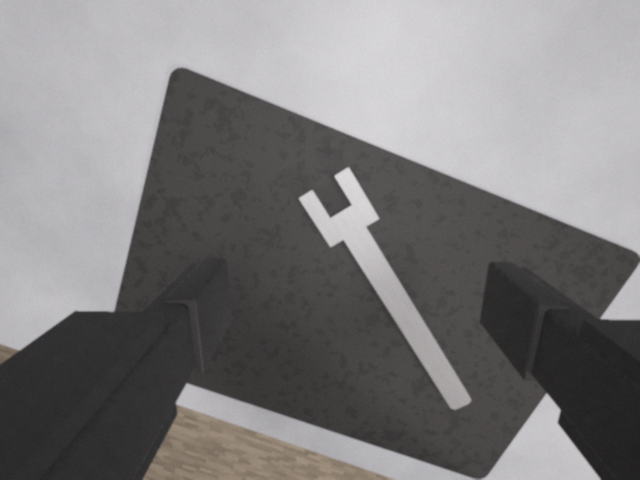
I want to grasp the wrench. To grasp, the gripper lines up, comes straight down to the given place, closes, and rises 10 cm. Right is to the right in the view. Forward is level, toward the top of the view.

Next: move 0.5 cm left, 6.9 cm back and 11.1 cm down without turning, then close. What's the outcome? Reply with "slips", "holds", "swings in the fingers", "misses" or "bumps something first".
bumps something first
